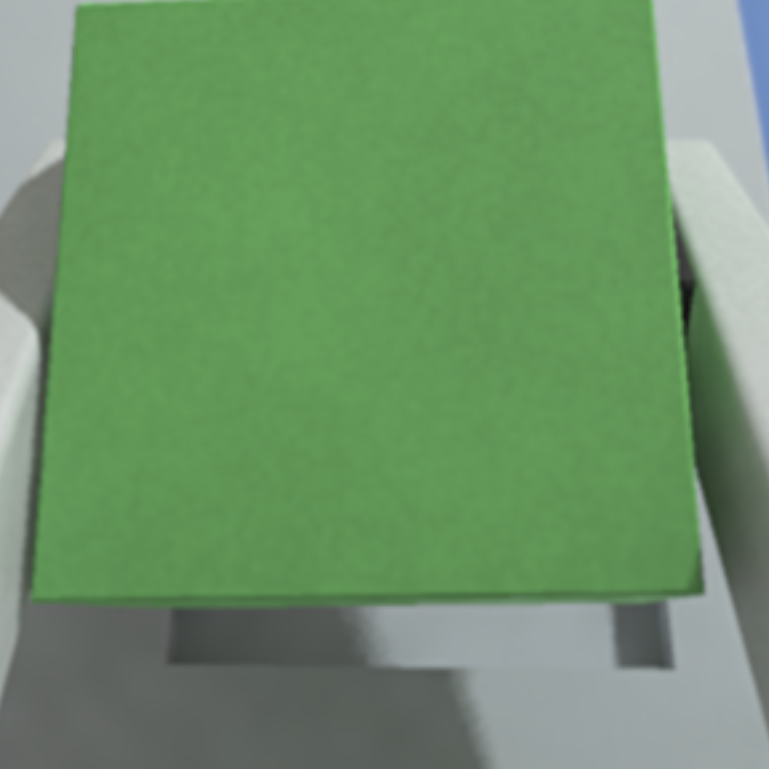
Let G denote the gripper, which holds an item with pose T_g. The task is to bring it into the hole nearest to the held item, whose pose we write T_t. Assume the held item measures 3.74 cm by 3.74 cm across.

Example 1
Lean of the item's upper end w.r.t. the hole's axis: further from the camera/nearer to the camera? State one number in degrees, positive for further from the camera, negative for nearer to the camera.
-14
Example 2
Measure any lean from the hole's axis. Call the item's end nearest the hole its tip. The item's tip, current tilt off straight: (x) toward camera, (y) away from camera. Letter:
y
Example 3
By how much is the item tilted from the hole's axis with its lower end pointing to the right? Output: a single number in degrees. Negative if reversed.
4
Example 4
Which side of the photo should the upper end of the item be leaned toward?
The right.
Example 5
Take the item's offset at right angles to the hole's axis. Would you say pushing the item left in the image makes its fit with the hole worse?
Yes
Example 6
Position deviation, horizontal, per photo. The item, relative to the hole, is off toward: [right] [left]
Left
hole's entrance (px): [418, 425]
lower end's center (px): [392, 362]
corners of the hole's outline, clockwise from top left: [207, 225], [627, 228], [675, 669], [166, 664]
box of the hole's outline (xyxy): [166, 225, 675, 669]
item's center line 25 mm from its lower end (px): [365, 286]
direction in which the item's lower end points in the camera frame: [0.08, 0.33, 0.94]
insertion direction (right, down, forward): [0.00, 0.54, 0.84]
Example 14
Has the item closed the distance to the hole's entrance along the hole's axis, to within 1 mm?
no
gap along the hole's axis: 13.8 mm
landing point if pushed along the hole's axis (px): [391, 426]
